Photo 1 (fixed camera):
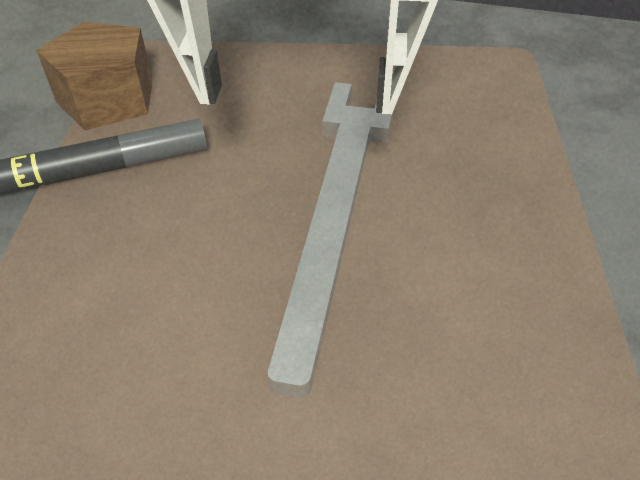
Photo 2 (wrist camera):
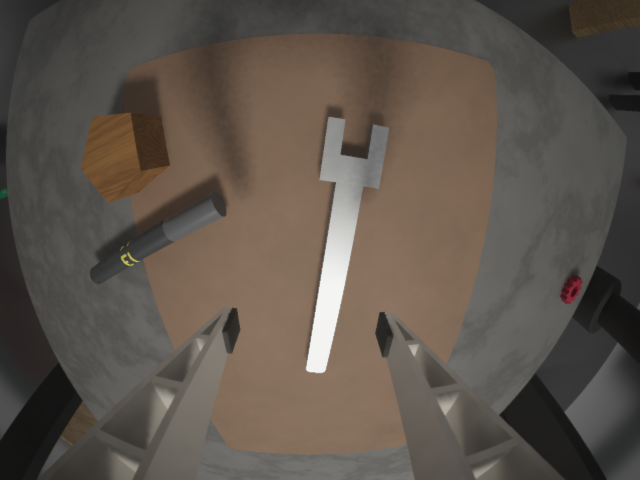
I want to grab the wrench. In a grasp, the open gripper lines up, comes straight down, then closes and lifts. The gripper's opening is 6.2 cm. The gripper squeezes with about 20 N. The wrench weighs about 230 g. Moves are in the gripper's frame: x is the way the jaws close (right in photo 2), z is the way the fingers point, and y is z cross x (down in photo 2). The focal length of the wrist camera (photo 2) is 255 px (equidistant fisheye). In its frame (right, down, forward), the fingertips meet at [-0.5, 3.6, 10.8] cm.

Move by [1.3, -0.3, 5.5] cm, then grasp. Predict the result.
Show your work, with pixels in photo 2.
Open fingertips: [280, 262] and [378, 264]
Their height above the table: 0.6 cm
Way in: clear.
The fingers overlap it by 0.3 cm from their tips.
Width at the pads: 1.6 cm
Once gripped, the pads press on it head-on.
Weight: about 230 g
Center of mass: [335, 259], 0.2 cm horizontally from the middle of where it's gripped
The pads can hold that.
Answer: It's held firmly, and lifts cleanly.
